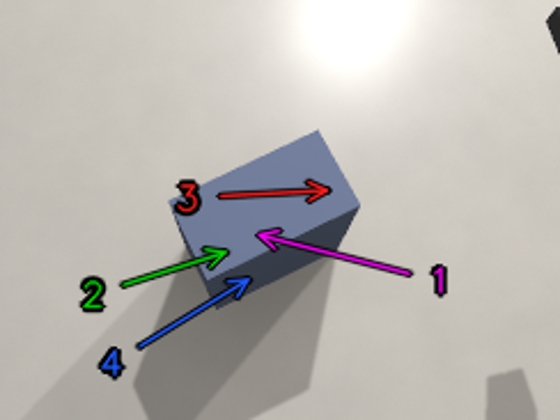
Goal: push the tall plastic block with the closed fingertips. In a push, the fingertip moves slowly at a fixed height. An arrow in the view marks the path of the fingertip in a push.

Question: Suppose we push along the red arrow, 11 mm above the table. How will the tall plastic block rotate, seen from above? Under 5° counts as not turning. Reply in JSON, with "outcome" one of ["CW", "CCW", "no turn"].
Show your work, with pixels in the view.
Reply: The push goes from (220, 196) to (326, 190).
In the view, it goes mostly right.
The center of mass is at (262, 228). Projected to the push's height, it's at (261, 242).
The push's line passes above the center of mass.
Pushing right, above the center of mass, turns it clockwise.
Answer: {"outcome": "CW"}
